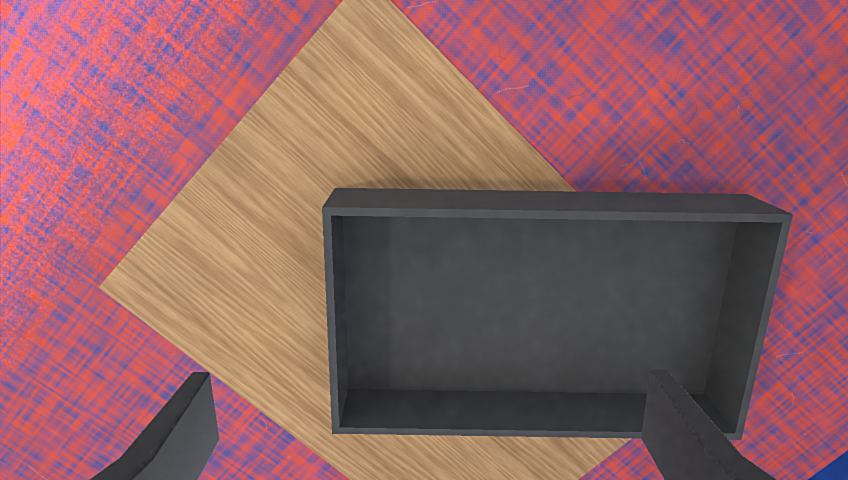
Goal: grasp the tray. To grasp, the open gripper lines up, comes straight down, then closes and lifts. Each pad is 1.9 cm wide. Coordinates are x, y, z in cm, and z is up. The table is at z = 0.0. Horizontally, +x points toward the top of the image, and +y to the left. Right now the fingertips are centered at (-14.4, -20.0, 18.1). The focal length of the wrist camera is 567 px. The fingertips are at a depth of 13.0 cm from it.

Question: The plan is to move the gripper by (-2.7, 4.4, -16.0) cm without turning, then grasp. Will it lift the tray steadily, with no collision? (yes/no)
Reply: yes

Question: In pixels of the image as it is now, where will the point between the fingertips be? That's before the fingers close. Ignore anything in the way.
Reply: (342, 265)

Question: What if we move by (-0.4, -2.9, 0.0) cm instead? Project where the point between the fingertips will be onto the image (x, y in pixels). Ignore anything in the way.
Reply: (552, 420)

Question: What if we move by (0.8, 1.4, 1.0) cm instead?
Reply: (365, 401)

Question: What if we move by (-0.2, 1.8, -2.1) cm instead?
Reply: (359, 364)

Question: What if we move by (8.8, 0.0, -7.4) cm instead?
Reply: (429, 14)

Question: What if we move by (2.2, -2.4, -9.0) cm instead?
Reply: (494, 210)

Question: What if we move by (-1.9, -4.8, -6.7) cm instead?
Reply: (565, 340)
